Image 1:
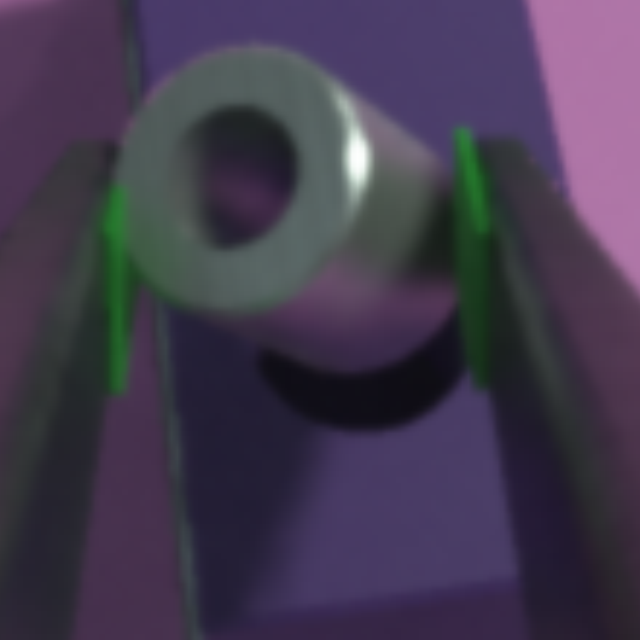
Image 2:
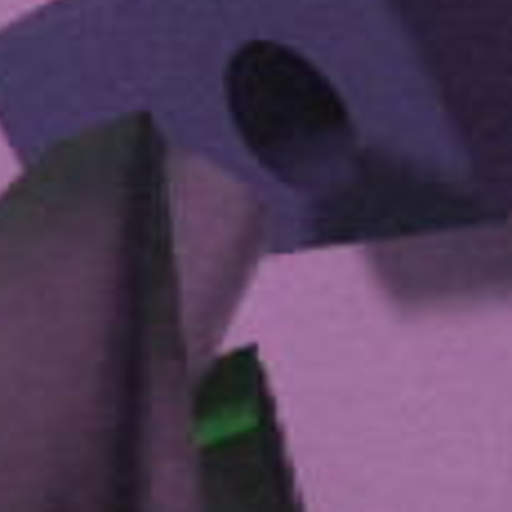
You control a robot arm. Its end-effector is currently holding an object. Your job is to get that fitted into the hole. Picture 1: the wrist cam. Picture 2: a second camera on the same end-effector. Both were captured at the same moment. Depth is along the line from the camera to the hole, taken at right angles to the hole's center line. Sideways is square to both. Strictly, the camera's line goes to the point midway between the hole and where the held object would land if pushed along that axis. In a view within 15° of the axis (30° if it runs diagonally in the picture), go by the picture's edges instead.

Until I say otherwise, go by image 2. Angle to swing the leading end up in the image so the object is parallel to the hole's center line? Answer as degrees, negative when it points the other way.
-24
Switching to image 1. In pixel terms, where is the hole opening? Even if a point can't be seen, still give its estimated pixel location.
(362,318)
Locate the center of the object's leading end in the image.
(353,247)
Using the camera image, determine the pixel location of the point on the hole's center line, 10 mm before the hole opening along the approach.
(365,267)
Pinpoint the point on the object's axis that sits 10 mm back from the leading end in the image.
(293,211)
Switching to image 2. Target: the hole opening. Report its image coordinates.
(289,119)
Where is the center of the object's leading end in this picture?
(189,201)
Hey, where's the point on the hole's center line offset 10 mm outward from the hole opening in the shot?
(215,171)
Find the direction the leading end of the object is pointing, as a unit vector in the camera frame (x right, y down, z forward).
[0.37, -0.77, 0.51]
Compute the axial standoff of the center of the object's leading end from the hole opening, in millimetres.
13.9
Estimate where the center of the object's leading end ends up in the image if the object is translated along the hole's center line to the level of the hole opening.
(293,127)
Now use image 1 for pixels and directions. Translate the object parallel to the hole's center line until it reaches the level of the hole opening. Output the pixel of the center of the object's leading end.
(349,320)
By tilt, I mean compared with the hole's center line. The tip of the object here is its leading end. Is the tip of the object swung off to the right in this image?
Yes.
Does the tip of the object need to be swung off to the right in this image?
No.
